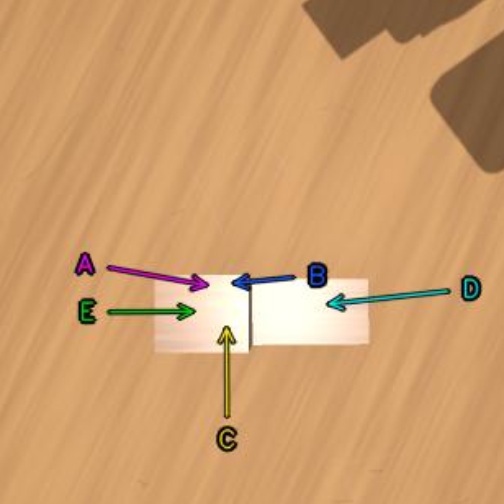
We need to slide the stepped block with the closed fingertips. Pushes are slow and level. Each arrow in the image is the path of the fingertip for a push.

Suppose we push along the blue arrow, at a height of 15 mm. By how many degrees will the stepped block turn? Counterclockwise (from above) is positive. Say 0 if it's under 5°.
25
